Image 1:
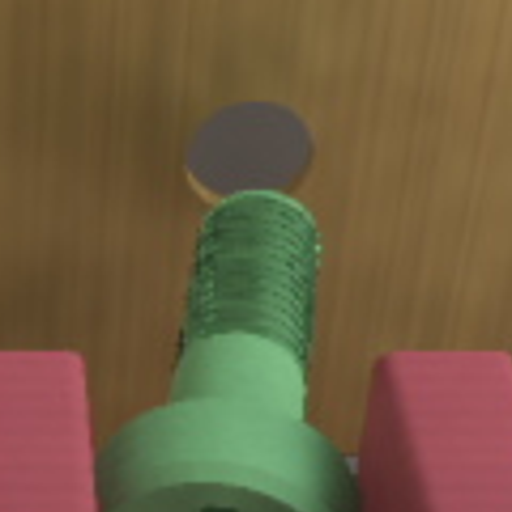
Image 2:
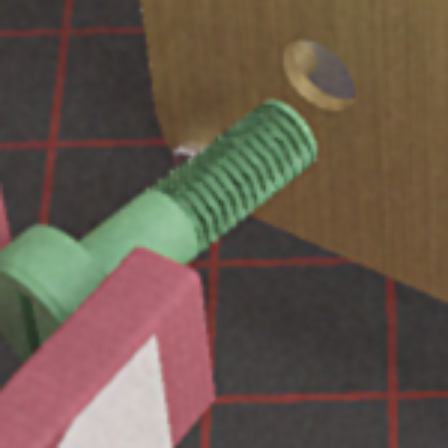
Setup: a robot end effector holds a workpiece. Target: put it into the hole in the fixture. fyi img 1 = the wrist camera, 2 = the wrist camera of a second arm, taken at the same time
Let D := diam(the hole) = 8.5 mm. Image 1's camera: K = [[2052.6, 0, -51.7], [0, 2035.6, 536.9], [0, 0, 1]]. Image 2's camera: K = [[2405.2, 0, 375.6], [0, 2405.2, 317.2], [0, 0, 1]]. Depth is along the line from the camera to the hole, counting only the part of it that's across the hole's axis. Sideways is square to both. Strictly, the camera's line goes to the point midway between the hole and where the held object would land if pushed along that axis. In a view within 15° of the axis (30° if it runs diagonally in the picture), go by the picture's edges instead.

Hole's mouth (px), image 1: [249, 157]
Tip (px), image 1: [257, 239]
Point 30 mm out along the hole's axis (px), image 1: [310, 428]
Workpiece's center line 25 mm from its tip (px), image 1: [225, 476]
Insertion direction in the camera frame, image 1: [0.00, -0.64, 0.76]
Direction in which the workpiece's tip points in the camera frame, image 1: [0.18, -0.64, 0.74]
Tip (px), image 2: [289, 132]
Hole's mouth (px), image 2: [319, 75]
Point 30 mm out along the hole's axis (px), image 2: [141, 268]
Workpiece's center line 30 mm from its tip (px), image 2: [63, 306]
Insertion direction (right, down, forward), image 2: [0.53, -0.64, 0.55]
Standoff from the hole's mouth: 5.8 mm
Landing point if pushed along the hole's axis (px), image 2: [321, 96]
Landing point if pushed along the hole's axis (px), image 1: [247, 193]
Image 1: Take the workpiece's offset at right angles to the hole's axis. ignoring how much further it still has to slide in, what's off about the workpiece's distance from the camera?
it's too far
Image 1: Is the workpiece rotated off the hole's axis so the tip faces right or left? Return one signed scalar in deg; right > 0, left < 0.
10
